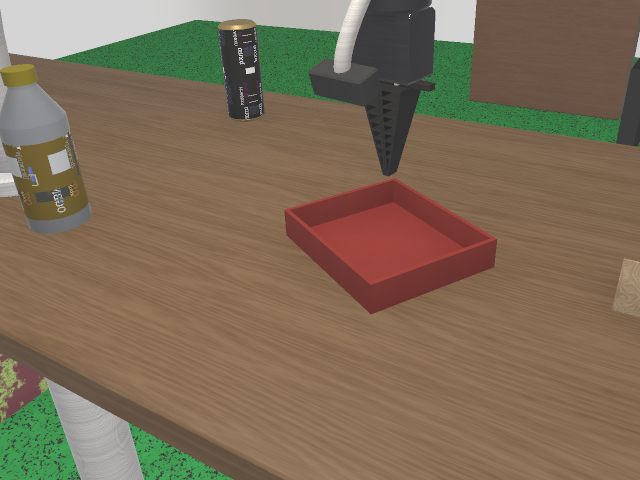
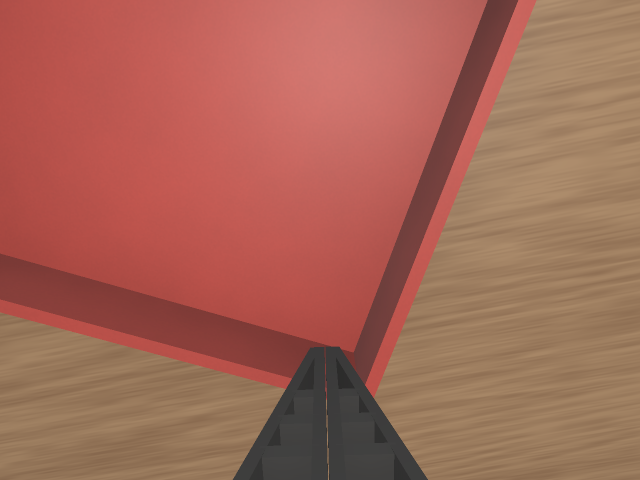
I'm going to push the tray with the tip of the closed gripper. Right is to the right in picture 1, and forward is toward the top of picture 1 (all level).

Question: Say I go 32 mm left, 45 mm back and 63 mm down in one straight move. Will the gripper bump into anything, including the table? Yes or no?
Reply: Yes
